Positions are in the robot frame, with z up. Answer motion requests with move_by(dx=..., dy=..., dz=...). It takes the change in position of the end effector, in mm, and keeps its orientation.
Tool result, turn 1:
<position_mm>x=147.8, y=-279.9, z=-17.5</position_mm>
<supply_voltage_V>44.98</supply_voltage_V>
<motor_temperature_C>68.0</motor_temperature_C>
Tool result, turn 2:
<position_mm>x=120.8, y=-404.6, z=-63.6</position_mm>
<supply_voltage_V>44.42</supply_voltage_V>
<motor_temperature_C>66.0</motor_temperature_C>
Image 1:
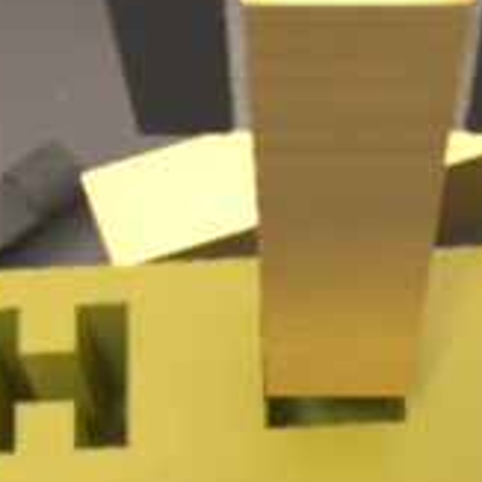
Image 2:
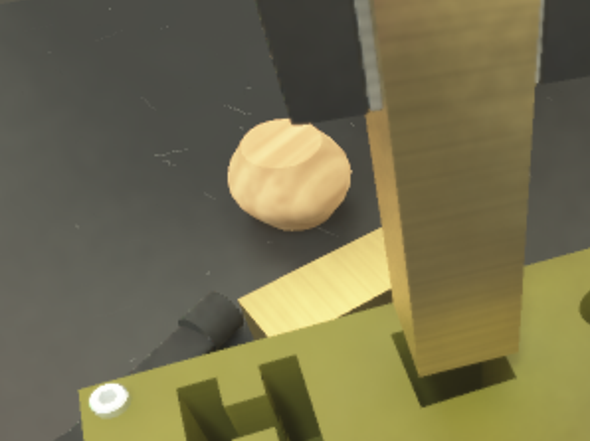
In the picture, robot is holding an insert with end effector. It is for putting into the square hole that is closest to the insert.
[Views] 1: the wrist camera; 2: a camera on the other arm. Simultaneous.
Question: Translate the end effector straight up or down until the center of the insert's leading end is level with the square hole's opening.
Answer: move_by(dx=0.0, dy=0.0, dz=-8.8)

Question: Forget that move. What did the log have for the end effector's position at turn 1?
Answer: x=147.8, y=-279.9, z=-17.5
